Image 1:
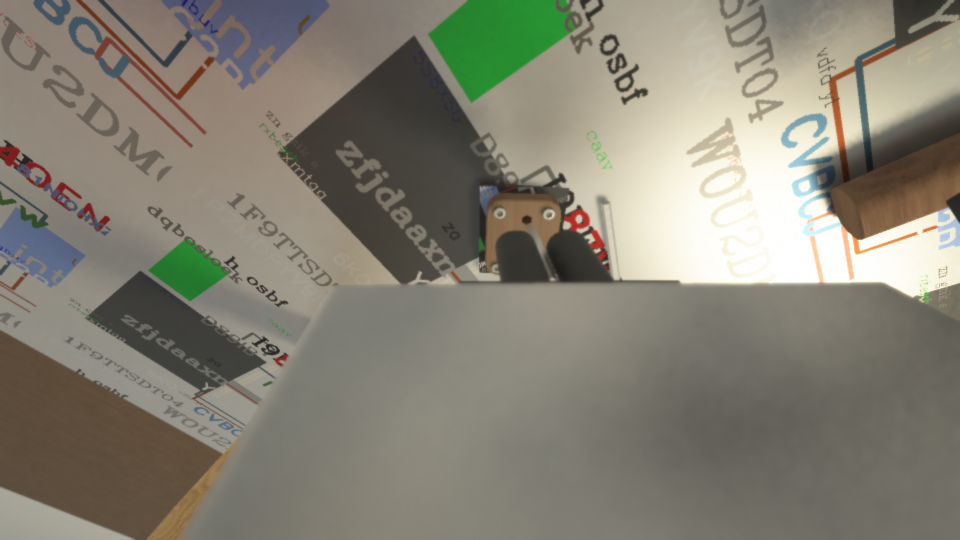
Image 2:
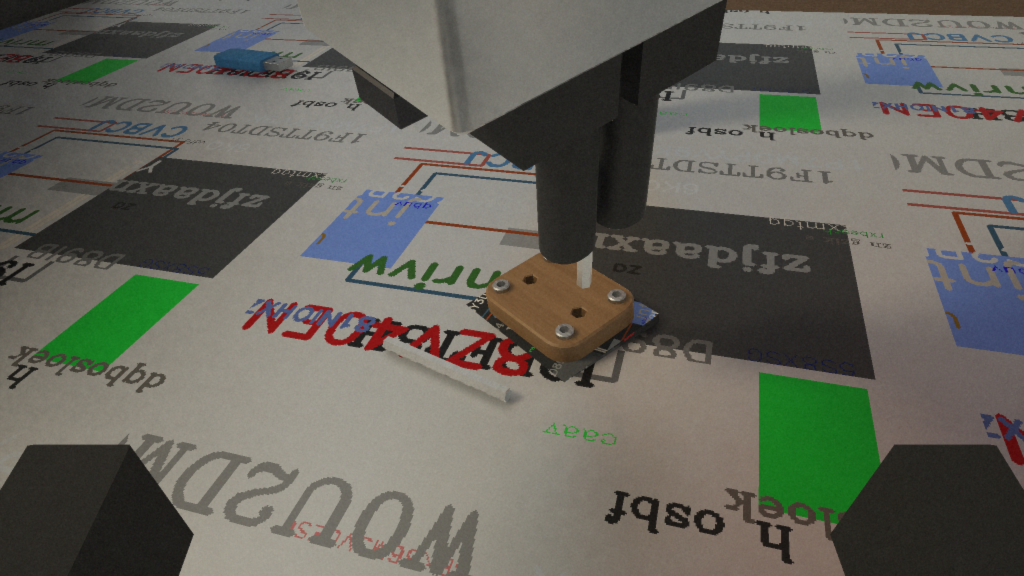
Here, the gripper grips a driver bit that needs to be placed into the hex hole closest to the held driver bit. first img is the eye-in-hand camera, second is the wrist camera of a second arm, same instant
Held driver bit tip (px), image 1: (530, 228)
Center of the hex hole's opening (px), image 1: (526, 220)
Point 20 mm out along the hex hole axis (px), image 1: (531, 246)
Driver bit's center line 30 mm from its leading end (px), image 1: (544, 265)
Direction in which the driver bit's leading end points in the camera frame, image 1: [-0.03, -0.48, 0.88]
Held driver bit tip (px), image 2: (584, 283)
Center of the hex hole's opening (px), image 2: (578, 312)
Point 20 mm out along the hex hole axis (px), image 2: (575, 255)
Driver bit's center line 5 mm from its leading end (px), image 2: (584, 270)
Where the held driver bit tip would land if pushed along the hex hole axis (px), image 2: (586, 317)
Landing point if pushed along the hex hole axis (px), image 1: (527, 213)

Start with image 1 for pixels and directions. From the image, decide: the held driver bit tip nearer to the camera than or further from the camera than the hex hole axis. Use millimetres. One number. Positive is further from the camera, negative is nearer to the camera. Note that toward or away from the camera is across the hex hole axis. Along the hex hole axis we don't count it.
-2.8

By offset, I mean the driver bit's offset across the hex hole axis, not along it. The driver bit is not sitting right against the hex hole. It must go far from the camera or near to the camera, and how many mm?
Far from the camera, by 2.8 mm.

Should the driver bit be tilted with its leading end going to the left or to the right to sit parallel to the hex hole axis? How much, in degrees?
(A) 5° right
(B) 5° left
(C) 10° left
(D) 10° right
A

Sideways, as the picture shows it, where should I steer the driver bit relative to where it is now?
Further left

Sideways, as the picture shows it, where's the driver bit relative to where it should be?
Too far right

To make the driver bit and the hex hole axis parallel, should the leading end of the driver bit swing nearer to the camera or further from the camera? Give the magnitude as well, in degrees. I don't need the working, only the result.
Nearer, 7°

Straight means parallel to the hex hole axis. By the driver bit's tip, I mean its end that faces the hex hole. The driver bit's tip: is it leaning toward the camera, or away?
away
